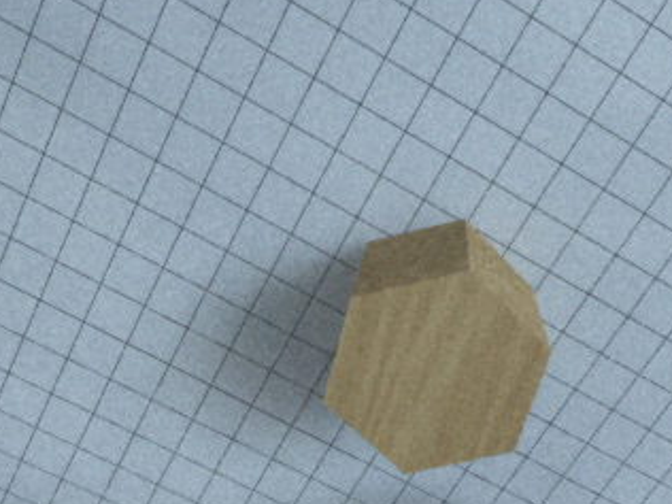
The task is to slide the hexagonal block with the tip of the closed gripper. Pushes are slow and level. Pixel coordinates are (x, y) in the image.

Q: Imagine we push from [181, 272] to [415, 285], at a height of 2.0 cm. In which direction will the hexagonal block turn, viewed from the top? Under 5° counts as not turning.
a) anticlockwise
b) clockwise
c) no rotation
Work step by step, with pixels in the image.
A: In the image, it goes mostly right.
The center of mass is at [436, 340].
The push's line passes above the center of mass.
Pushing right, above the center of mass, turns it clockwise.
Answer: b
